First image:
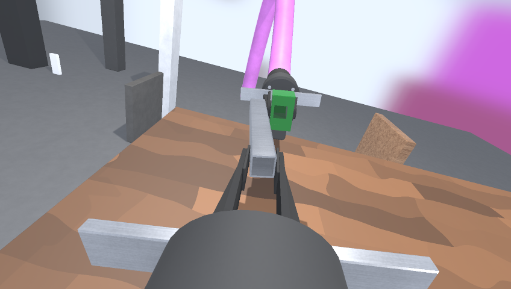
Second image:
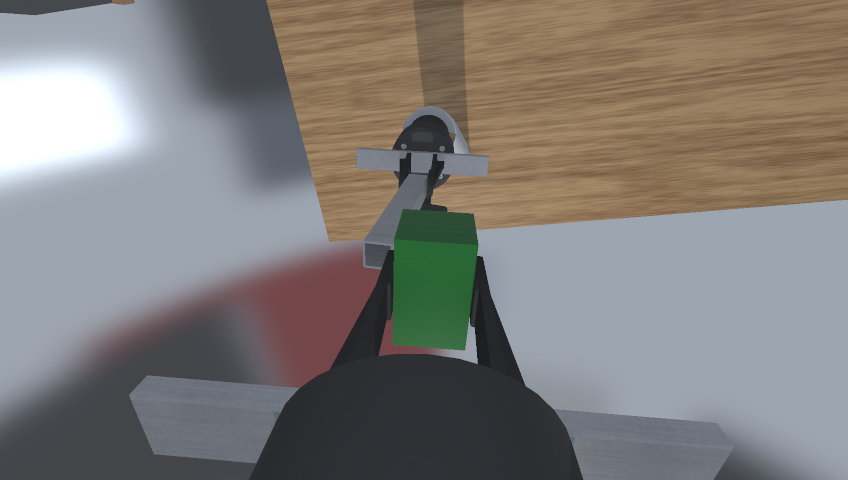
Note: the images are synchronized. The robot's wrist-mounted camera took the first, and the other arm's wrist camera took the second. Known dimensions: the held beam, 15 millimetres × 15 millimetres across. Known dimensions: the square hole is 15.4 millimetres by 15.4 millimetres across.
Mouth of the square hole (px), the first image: (280, 112)
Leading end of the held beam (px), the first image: (257, 105)
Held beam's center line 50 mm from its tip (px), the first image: (258, 124)
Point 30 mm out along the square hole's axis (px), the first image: (281, 121)
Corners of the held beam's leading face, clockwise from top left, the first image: (250, 98), (265, 99), (263, 113), (249, 112)
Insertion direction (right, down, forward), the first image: [0.08, -0.45, 0.89]
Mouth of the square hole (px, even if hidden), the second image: (430, 264)
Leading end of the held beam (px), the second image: (377, 255)
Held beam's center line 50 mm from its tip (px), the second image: (399, 216)
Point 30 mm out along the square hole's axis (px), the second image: (432, 232)
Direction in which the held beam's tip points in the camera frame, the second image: [-0.16, 0.44, -0.88]
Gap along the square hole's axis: 0.0287 m
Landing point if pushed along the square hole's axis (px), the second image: (366, 288)
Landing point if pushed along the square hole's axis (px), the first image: (258, 98)
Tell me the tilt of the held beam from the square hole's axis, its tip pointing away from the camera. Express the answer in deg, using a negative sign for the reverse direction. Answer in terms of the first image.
0
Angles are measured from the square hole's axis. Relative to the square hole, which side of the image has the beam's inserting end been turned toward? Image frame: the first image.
Left
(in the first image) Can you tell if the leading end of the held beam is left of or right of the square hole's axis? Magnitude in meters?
Left, 0.0256 m
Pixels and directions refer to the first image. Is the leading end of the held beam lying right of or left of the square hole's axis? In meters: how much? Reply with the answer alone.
Left, 0.0256 m
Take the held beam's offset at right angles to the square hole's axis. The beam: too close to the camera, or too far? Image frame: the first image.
Too close
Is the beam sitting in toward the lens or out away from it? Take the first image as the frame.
in
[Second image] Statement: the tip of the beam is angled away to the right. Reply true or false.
false
